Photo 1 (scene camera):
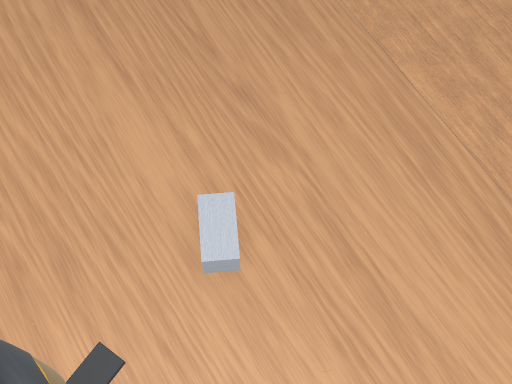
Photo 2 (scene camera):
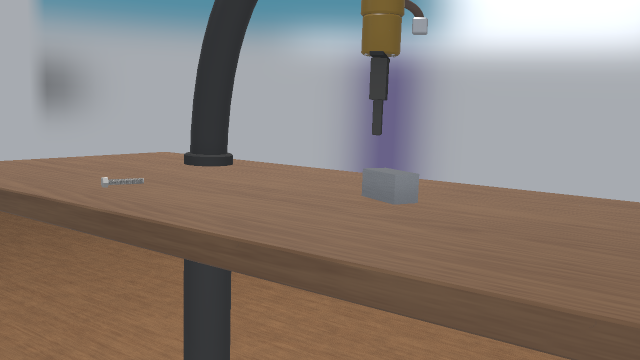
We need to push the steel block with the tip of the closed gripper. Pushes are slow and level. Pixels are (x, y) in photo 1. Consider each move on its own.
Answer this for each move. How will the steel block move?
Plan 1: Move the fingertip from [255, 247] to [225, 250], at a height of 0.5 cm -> It slides, and turns clockwise by about 30° (seen from above).
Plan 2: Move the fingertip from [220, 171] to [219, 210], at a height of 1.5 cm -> It slides along with almost no turn.
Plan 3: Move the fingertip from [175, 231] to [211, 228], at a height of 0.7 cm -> It slides, and turns clockwise by about 30° (seen from above).
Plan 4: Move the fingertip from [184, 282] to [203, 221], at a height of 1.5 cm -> It slides, and turns clockwise by about 10° (seen from above).
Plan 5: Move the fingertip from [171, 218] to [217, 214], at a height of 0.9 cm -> It slides, and turns clockwise by about 35° (seen from above).
